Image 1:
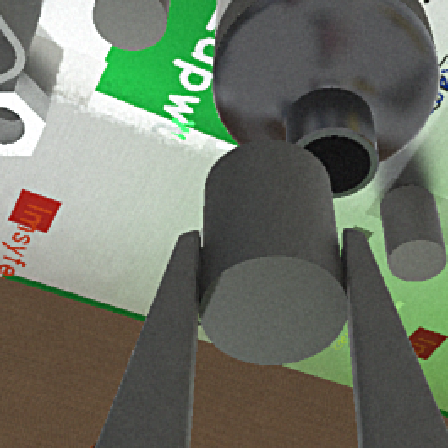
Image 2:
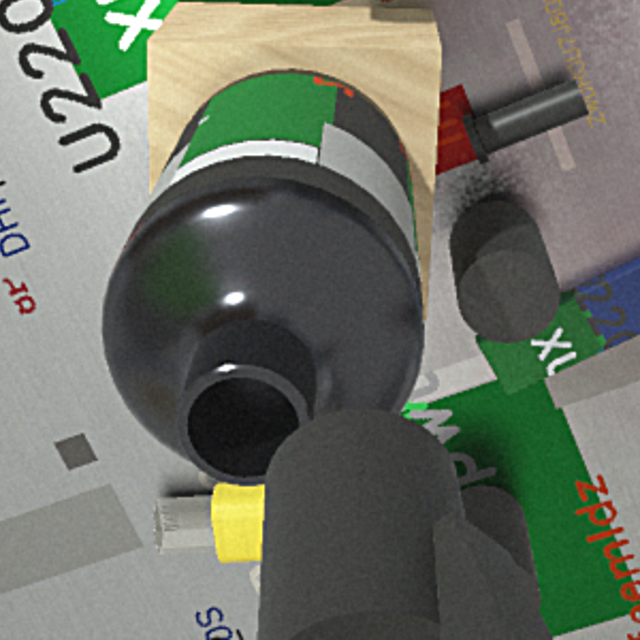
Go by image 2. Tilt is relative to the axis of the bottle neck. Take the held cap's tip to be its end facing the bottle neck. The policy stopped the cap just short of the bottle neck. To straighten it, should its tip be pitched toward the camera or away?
Its tip should be pitched away from the camera.
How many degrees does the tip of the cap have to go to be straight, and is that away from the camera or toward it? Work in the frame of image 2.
4°, away from the camera
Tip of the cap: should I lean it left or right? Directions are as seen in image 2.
Right.
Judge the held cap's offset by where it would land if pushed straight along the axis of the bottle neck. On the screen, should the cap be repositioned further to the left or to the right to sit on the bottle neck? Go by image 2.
It should be repositioned further to the left.
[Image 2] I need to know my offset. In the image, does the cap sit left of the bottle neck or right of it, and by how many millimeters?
Right of it, 14 mm
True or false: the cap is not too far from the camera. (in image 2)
True
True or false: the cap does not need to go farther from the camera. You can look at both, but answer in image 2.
False
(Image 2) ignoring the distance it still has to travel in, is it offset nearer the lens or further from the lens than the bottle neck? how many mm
nearer the lens, 5 mm
